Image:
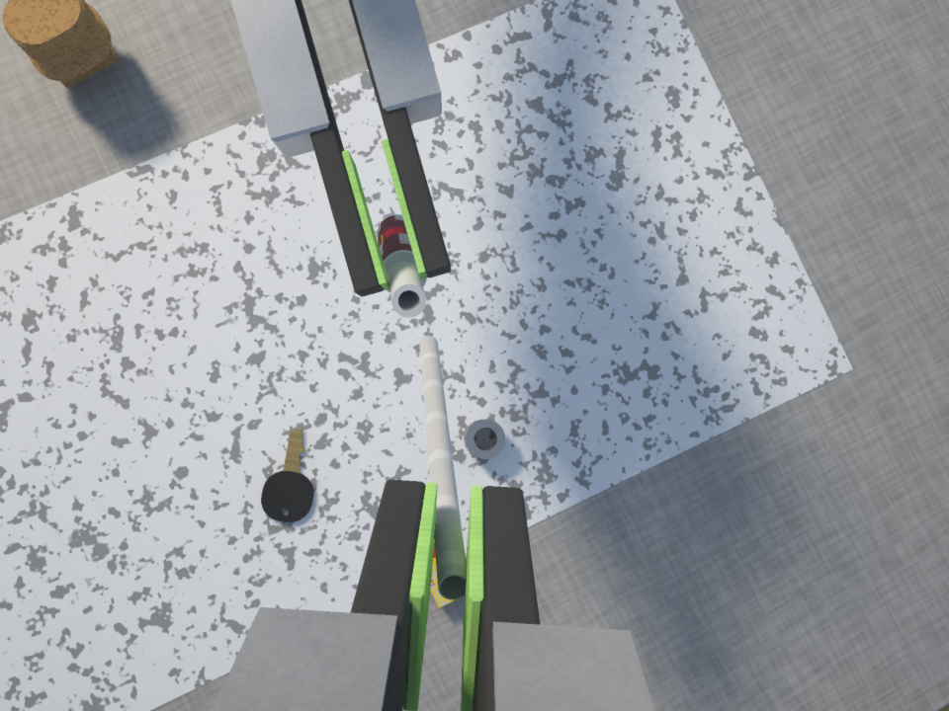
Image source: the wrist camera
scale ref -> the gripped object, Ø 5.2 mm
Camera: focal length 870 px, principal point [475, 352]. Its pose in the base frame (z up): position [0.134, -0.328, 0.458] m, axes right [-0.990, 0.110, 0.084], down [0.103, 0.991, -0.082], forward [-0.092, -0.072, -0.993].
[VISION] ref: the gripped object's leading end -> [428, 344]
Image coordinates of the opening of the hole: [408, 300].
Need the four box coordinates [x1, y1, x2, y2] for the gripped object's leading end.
[419, 336, 437, 352]

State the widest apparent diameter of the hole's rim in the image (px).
22 px

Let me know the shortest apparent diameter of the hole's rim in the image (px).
21 px

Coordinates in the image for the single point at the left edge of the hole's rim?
[398, 303]

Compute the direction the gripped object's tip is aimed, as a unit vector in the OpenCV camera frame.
[-0.09, -0.38, 0.92]

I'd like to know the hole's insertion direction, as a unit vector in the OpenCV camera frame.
[-0.12, -0.30, 0.95]

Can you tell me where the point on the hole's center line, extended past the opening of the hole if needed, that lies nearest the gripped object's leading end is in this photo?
[409, 306]

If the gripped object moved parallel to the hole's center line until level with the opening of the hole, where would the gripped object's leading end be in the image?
[427, 338]

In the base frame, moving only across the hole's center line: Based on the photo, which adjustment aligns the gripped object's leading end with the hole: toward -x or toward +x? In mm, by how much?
+x, 4 mm

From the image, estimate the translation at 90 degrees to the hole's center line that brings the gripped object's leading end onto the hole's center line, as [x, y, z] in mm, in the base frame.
[4.3, -10.9, 4.4]

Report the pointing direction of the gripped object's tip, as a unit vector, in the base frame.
[-0.04, -0.45, -0.89]

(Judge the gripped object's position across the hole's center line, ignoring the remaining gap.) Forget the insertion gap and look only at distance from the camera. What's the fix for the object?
Move it toward the camera.

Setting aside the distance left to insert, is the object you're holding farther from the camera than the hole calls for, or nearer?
Farther

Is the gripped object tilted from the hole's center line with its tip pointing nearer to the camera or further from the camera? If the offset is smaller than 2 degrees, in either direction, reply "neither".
nearer

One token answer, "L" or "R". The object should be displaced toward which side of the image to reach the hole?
L

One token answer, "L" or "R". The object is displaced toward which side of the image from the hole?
R

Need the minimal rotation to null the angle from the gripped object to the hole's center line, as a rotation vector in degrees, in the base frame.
[5, -2, 1]

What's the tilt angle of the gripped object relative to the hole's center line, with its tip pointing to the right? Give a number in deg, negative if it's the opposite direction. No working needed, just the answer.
3
